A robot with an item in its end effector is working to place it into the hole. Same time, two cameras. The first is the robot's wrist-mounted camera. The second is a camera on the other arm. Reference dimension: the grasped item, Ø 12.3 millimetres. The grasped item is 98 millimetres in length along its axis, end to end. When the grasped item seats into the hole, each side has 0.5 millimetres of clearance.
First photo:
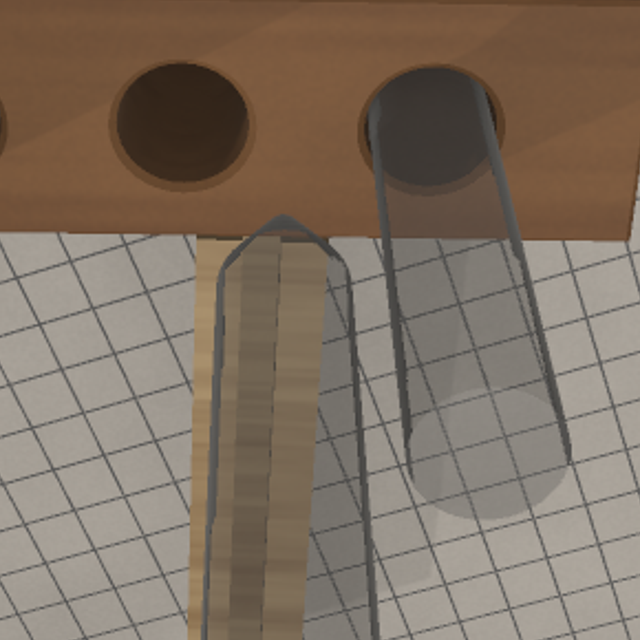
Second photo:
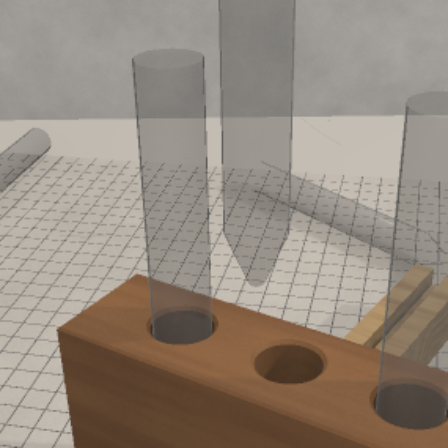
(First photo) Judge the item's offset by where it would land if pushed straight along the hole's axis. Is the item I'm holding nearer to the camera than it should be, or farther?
It's farther than it should be.
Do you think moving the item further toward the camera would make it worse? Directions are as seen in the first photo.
No
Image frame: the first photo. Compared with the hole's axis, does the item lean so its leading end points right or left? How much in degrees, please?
0°
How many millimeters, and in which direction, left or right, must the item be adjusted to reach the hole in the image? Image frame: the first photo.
10.2 mm, left
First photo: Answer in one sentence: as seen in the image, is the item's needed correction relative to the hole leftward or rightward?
Its needed correction is leftward.
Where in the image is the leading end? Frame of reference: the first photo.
(283, 228)
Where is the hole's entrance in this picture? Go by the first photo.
(182, 127)
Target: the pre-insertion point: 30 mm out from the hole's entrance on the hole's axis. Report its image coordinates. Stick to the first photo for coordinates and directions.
(168, 283)
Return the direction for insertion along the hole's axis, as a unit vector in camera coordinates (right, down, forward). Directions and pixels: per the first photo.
[0.00, -0.52, 0.85]
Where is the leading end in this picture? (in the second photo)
(256, 282)
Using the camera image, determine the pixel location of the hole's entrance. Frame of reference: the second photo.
(288, 360)
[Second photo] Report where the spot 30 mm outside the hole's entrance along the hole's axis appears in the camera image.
(292, 218)
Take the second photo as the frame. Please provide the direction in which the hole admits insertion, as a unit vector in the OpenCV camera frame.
[0.02, 0.84, 0.54]
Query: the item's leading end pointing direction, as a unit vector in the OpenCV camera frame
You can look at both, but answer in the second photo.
[0.02, 0.84, 0.54]
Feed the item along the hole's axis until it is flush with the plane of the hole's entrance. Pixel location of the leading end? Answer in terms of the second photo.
(256, 334)
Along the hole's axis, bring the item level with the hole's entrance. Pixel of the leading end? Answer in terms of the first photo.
(282, 170)
